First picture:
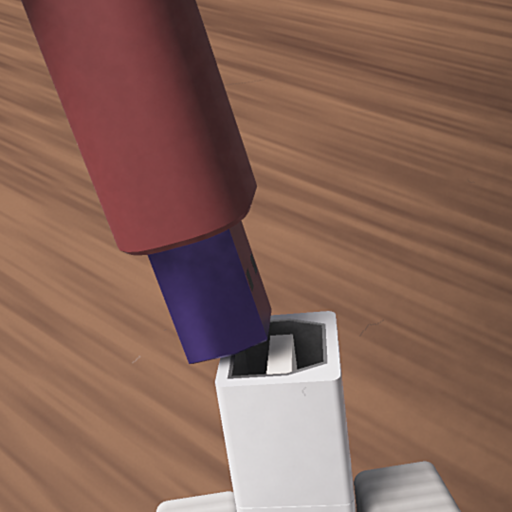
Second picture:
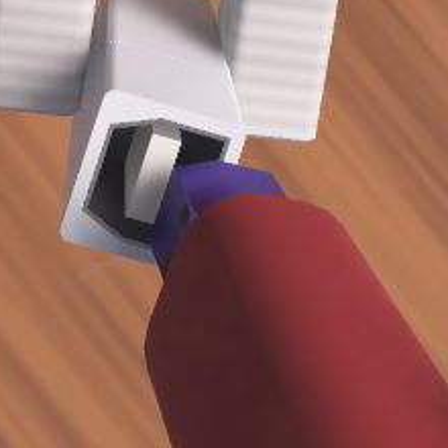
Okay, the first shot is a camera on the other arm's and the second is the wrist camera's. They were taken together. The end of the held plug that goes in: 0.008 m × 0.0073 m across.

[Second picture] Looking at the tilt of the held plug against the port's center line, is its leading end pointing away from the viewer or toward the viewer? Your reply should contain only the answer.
Toward
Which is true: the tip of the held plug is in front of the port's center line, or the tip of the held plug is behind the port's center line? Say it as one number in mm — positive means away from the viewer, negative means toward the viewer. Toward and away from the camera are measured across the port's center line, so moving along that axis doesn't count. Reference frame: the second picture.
2
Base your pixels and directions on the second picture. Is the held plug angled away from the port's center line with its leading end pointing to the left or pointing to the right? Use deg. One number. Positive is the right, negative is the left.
-9
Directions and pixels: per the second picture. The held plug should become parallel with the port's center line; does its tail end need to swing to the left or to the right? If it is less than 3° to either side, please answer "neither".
Left
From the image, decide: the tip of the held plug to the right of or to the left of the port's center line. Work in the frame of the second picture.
Right
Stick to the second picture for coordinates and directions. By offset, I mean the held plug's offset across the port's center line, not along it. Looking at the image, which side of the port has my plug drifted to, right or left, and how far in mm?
Right, 4 mm
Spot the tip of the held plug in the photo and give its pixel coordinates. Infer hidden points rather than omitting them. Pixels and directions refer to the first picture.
(233, 334)
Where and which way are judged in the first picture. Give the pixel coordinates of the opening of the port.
(279, 345)
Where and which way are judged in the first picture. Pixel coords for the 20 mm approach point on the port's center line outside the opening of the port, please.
(251, 139)
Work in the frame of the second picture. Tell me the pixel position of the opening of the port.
(153, 183)
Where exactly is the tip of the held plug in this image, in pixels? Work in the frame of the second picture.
(207, 211)
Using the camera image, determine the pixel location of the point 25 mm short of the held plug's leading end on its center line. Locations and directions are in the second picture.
(306, 422)
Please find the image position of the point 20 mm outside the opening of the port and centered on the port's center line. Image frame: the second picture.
(161, 308)
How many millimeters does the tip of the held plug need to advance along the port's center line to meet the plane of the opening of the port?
1 mm
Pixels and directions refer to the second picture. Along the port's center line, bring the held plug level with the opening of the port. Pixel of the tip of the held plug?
(206, 205)
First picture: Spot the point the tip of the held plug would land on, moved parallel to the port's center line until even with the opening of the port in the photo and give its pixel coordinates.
(235, 345)
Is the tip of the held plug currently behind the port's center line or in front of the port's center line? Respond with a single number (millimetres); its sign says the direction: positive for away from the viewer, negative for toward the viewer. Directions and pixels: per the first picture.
1
